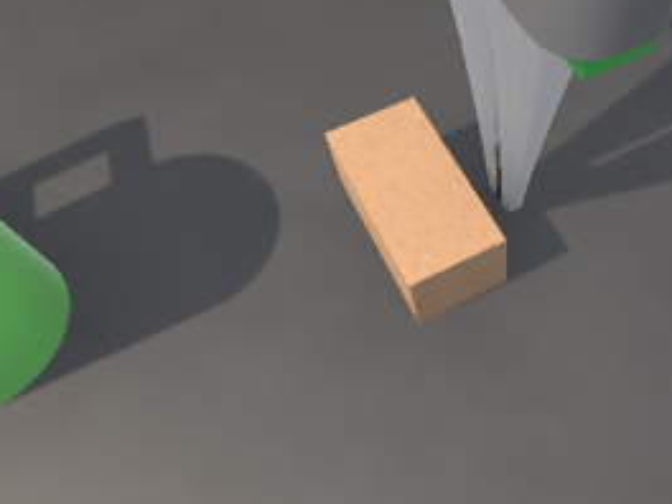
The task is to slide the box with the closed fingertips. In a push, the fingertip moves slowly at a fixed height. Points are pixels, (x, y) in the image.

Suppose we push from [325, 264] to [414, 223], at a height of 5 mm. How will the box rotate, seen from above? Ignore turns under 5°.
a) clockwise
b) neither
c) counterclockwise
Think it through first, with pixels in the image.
In the image, it goes mostly right.
The center of mass is at [416, 207]. Projected to the push's height, it's at [419, 221].
The push's line passes through the center of mass.
Pushing right, through the center of mass, slides it with almost no turn.
Answer: b
